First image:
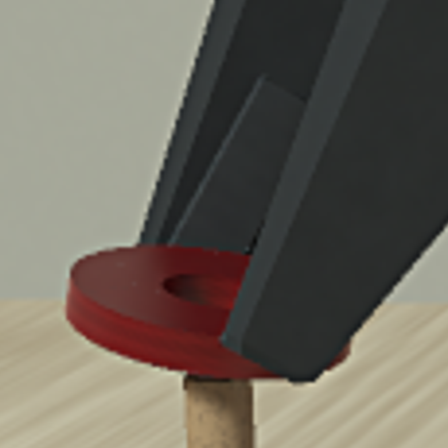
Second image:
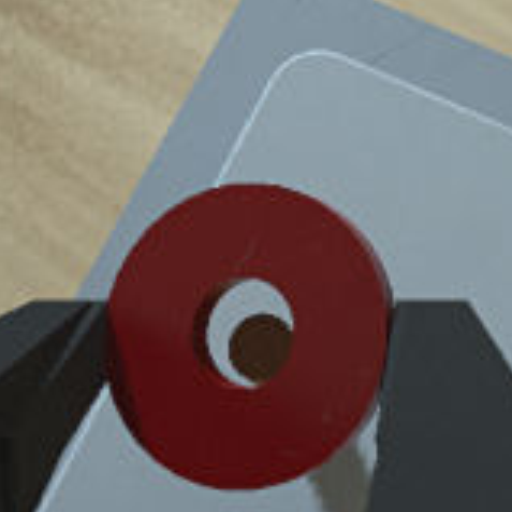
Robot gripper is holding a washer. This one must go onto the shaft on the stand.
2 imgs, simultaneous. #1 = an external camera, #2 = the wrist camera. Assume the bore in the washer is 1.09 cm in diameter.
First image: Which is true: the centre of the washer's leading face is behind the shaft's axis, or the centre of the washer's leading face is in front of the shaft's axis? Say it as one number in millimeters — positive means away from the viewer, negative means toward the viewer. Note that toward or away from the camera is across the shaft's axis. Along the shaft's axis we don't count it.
0.1
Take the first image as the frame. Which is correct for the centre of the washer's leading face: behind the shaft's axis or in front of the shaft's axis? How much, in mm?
behind, 0.1 mm
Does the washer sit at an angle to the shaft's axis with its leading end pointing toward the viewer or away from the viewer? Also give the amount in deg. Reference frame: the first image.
away, 8°
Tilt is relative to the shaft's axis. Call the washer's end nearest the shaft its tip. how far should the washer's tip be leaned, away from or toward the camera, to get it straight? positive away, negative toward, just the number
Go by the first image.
-8°
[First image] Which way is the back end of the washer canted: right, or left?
It's canted right.
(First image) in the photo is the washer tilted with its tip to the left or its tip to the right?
left
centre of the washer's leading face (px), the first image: (207, 331)
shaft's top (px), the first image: (217, 375)
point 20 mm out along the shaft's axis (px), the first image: (208, 188)
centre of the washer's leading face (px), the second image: (257, 333)
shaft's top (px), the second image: (261, 346)
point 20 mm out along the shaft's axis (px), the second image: (227, 316)
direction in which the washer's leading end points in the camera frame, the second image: [0.18, 0.21, 0.96]
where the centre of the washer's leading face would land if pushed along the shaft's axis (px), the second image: (264, 339)
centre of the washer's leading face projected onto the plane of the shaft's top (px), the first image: (209, 376)
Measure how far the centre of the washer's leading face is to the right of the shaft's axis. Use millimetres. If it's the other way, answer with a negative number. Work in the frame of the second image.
0.3
